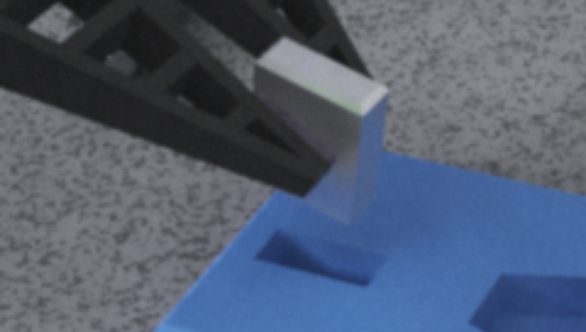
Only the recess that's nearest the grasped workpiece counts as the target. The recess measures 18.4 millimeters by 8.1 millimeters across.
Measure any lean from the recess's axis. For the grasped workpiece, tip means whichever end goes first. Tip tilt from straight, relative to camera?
9.3° away from the camera.
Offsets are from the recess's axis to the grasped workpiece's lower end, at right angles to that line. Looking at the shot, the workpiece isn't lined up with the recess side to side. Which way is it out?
Left
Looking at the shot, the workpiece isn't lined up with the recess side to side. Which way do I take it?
Right
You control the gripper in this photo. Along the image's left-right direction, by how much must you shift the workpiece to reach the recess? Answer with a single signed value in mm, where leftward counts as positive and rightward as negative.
-1 mm
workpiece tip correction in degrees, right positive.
7.4
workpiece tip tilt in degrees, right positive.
-7.4
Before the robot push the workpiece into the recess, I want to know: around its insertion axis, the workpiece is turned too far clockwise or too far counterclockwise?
Too far clockwise
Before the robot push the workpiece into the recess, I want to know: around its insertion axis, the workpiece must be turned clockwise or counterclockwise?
Counterclockwise
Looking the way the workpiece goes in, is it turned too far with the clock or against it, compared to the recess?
With it
